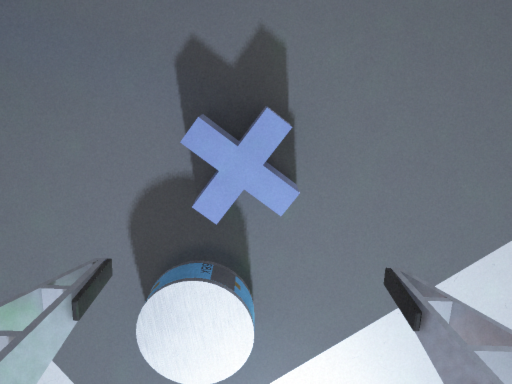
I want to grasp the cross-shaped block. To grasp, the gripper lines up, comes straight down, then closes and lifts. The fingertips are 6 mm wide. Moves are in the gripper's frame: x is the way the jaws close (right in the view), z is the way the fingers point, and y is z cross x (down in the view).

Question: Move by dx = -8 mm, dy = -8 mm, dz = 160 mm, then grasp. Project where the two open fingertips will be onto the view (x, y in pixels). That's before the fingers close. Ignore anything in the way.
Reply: (175, 159) and (307, 163)

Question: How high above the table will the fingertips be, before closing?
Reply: 12 mm

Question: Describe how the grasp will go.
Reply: It's held firmly, and lifts cleanly.
